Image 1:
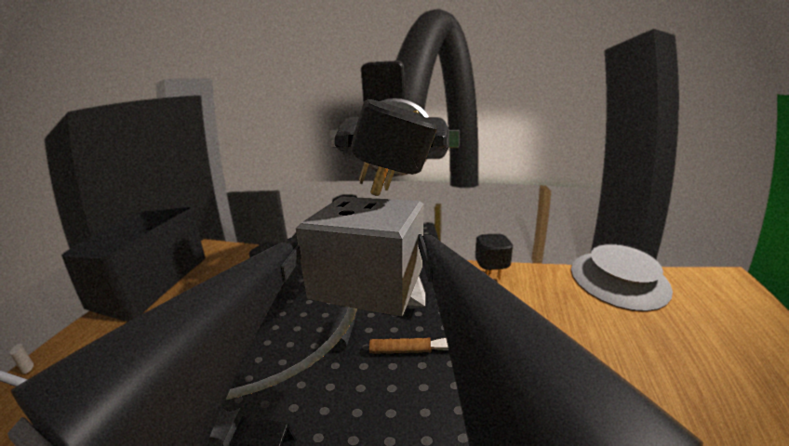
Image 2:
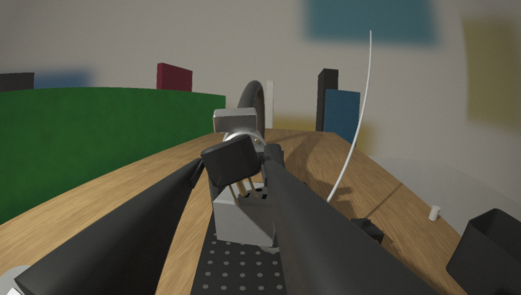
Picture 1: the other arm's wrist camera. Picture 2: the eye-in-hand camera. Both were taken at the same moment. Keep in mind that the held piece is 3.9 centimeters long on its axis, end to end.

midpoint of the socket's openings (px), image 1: (352, 208)
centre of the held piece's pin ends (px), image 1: (373, 189)
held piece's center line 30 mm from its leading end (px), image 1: (393, 129)
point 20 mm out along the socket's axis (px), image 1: (349, 162)
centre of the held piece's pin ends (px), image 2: (245, 197)
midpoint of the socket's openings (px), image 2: (257, 192)
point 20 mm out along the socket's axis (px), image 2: (256, 167)
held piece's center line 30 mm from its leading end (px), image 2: (228, 155)
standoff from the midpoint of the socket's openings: 4.0 mm
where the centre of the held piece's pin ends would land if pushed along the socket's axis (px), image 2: (246, 203)
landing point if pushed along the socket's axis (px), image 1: (374, 197)
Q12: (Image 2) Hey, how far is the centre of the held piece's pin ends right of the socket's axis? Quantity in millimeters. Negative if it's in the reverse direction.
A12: -7.8
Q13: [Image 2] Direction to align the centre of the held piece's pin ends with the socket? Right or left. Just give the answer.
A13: right
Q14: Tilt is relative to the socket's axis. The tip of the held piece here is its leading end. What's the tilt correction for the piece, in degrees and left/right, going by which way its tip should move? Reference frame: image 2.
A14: 20° left
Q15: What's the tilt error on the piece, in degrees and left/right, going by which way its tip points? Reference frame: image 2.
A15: 20° right
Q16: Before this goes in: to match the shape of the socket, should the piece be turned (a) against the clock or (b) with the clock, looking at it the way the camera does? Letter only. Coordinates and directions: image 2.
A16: b
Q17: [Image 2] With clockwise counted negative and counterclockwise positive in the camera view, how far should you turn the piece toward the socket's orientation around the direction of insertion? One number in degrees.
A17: -24°
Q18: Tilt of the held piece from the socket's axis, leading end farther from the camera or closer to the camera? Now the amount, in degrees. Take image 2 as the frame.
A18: closer, 5°
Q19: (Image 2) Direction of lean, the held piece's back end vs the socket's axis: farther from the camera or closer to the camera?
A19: farther
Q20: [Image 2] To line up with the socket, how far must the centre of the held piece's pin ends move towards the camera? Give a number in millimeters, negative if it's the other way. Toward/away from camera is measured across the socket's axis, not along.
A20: -16.6
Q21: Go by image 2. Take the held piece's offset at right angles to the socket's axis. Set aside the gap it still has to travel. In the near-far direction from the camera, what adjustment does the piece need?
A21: Move it farther from the camera.
